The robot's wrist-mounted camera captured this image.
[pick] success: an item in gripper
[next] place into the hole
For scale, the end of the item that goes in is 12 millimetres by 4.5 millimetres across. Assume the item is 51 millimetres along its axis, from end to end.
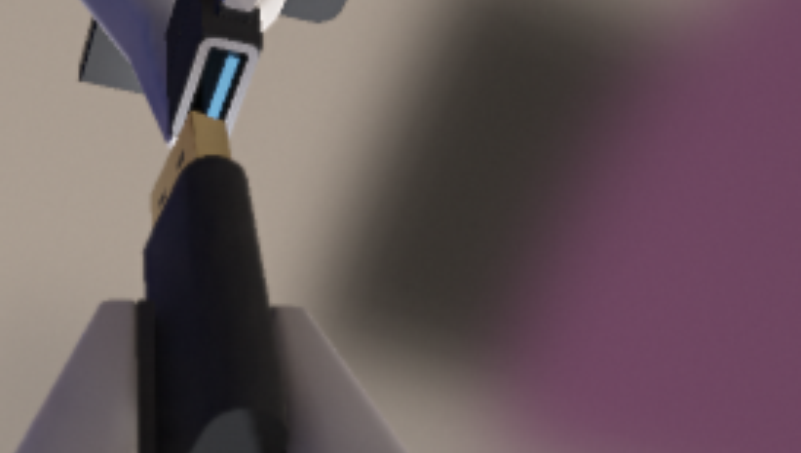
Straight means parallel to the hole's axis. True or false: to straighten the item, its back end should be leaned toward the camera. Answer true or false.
false
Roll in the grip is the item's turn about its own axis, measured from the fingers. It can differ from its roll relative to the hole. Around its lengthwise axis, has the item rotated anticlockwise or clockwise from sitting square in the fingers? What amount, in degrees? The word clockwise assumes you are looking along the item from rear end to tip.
19° clockwise
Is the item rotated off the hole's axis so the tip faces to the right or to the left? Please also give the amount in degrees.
2° left
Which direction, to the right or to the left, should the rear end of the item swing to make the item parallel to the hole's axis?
left
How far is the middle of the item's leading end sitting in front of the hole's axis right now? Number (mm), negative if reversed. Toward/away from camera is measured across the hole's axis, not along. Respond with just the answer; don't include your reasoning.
-0.3
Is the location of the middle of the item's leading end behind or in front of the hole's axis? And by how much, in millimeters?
0.3 mm behind
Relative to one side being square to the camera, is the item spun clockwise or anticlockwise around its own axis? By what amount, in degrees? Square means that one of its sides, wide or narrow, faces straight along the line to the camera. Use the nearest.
29° clockwise
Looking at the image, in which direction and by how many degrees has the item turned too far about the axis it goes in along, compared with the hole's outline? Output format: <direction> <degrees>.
clockwise 7
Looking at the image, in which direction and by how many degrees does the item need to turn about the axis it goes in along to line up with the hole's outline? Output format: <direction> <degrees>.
counterclockwise 7
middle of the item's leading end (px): [187, 159]
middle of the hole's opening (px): [214, 93]
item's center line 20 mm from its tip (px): [198, 261]
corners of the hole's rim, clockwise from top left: [210, 45], [250, 54], [218, 138], [181, 130]
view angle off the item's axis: 31°
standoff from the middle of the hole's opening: 12.0 mm
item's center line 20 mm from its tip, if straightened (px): [192, 278]
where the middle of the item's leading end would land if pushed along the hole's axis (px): [184, 98]
